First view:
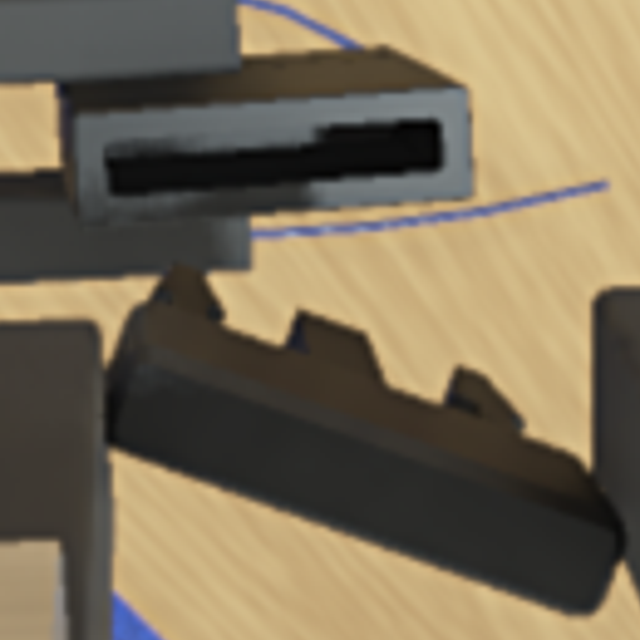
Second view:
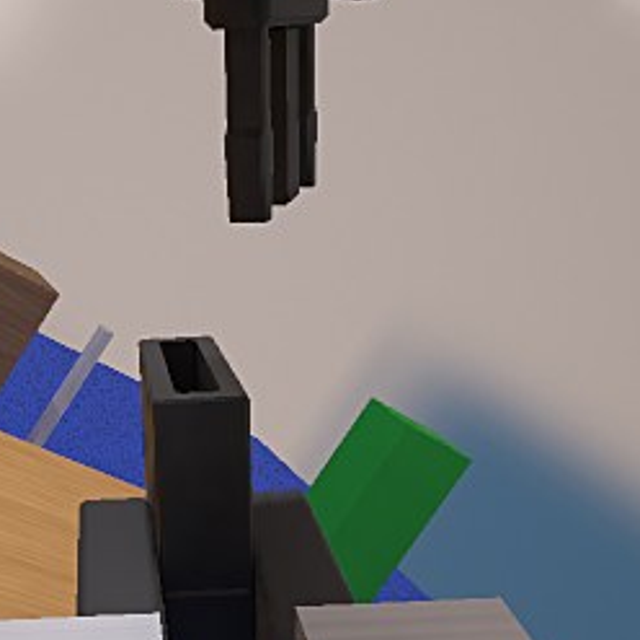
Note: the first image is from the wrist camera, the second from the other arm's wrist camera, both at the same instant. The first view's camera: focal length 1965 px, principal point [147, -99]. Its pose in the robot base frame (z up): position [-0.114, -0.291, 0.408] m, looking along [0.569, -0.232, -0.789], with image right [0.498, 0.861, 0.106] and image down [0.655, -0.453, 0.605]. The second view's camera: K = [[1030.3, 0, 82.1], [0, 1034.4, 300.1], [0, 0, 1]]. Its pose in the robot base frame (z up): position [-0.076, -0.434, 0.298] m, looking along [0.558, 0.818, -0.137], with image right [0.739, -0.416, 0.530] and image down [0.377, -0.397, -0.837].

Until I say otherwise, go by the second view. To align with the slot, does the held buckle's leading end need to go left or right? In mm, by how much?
Left, 12.1 mm
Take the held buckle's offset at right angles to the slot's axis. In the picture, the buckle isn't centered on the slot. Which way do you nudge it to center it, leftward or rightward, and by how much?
Leftward, 12.1 mm
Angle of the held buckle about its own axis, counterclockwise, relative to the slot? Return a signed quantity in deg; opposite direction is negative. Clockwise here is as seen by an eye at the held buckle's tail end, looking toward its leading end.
-23.4
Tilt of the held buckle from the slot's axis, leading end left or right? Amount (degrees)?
Left, 0.3°
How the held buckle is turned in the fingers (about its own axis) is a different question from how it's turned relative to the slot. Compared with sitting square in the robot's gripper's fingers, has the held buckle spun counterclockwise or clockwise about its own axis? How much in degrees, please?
Clockwise, 23.4°
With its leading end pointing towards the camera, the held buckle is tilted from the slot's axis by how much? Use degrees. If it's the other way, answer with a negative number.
-6.0
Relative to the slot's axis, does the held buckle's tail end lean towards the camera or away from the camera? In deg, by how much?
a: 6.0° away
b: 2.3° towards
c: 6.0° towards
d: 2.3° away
c
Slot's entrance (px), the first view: [275, 157]
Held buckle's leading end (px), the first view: [322, 343]
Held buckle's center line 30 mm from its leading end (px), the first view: [357, 459]
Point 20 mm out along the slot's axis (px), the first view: [314, 197]
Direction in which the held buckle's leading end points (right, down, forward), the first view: [0.01, -0.04, 1.00]
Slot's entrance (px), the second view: [186, 363]
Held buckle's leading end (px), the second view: [276, 202]
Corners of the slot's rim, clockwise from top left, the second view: [158, 341], [195, 339], [222, 391], [175, 393]
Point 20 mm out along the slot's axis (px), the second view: [180, 208]
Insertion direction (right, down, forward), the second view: [0.05, 0.99, 0.15]
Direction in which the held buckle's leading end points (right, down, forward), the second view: [0.06, 0.97, 0.25]
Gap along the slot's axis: 20.2 mm
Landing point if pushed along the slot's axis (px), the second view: [280, 358]
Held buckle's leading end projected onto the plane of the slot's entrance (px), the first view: [282, 286]
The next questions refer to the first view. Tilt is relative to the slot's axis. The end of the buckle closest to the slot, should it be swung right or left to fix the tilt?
It should be swung left.
